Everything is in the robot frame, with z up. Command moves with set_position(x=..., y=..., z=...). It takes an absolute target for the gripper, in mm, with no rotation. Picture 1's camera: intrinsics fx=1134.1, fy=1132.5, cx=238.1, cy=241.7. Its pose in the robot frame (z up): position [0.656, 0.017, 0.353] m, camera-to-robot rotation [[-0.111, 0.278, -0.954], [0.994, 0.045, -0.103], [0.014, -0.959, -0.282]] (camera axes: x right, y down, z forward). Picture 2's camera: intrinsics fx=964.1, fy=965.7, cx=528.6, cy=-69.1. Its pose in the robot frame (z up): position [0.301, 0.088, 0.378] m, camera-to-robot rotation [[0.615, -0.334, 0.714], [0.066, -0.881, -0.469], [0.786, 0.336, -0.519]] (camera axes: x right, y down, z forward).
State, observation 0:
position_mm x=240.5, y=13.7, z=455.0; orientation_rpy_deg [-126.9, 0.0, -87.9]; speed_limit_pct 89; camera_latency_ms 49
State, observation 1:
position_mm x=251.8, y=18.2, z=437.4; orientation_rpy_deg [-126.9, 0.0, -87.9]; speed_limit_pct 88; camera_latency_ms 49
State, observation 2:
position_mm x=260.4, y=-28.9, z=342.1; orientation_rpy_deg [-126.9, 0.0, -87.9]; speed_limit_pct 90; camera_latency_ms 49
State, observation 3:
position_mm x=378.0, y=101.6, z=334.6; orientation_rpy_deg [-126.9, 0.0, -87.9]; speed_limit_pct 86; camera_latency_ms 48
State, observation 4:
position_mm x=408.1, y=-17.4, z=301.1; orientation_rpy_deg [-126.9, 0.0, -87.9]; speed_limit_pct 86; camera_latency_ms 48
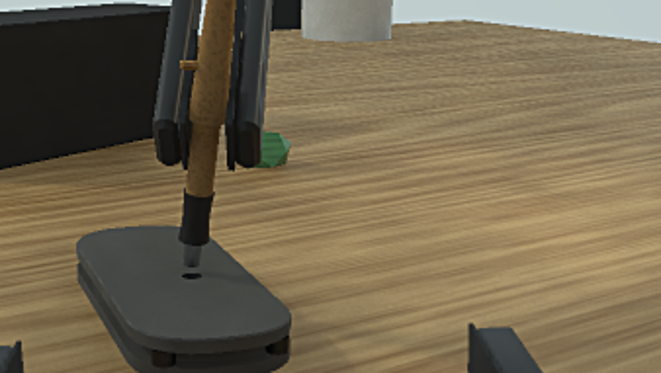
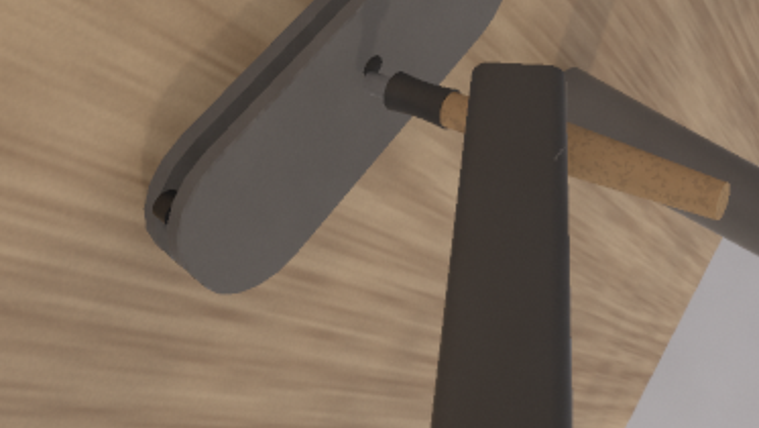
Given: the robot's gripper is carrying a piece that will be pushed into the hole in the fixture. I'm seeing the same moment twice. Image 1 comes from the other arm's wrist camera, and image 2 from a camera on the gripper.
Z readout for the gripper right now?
301.1
